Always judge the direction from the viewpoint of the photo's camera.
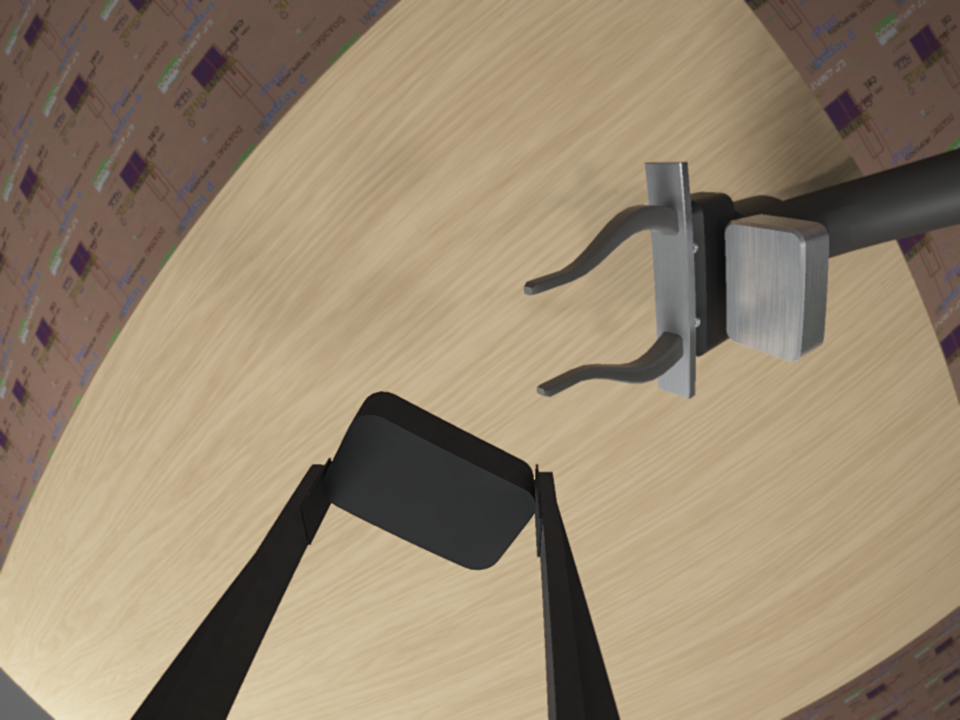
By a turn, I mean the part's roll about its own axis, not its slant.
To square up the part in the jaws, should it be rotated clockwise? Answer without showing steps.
no
